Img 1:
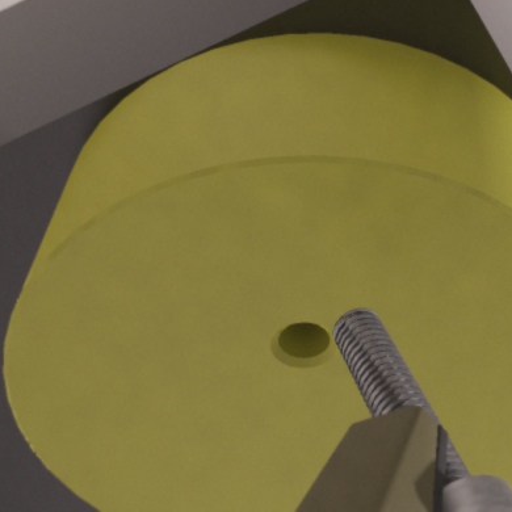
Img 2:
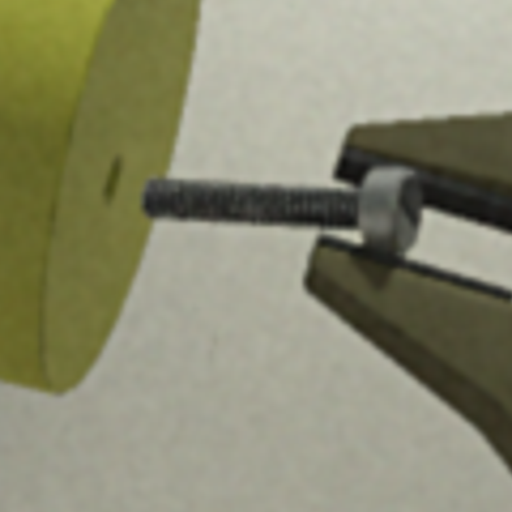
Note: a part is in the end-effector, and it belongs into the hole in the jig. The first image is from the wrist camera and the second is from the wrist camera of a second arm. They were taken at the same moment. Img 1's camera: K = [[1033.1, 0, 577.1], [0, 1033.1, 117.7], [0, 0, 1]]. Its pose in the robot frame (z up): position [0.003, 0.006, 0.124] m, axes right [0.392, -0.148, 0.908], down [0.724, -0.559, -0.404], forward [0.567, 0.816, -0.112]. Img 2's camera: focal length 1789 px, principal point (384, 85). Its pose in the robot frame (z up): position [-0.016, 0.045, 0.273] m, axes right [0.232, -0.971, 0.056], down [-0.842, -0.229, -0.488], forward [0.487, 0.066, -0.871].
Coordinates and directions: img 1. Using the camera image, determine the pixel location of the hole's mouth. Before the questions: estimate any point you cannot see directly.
(303, 345)

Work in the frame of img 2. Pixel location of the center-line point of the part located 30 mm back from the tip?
(390, 211)

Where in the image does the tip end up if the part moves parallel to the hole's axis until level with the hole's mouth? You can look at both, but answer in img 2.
(92, 184)

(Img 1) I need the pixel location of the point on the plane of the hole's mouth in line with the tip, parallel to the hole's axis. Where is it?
(357, 279)

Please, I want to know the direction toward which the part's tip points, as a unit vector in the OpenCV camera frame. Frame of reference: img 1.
[-0.47, -0.39, 0.79]

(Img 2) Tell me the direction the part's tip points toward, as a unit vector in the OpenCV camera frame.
[-0.93, -0.03, 0.36]

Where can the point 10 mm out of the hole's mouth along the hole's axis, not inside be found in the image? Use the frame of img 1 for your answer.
(297, 417)

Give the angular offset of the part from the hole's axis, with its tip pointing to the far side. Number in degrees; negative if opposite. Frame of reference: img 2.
+19

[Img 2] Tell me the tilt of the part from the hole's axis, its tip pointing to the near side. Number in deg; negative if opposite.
-19

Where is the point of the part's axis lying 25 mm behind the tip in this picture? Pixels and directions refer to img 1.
(447, 497)

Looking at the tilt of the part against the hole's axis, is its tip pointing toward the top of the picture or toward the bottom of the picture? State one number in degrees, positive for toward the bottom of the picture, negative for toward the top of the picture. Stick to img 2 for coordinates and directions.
+9

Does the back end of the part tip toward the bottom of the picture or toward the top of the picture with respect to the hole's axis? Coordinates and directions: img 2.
Up

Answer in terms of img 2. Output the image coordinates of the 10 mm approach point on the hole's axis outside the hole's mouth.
(191, 199)

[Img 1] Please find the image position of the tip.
(356, 327)

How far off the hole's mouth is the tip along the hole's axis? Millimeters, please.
7 mm

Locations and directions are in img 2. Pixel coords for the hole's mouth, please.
(112, 180)

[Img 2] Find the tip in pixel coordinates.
(150, 198)

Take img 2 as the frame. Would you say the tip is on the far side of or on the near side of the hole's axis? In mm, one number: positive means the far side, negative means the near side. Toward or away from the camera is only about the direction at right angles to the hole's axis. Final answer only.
-11
